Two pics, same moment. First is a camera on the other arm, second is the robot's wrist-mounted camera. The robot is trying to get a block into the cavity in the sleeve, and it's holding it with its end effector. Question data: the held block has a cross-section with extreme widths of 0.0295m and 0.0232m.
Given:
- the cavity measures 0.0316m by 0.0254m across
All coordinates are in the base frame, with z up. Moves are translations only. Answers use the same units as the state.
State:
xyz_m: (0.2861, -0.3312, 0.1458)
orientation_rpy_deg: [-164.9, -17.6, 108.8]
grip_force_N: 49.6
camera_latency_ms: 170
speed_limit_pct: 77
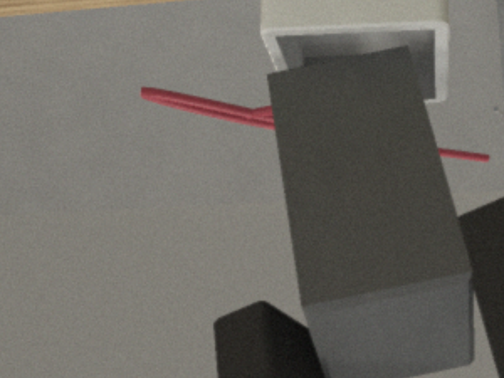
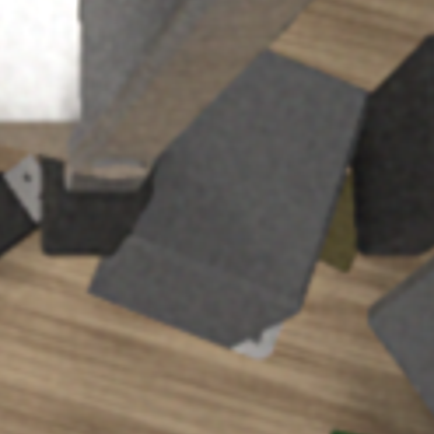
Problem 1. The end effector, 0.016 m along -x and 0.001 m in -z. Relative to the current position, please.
(-0.0160, 0.0000, -0.0010)
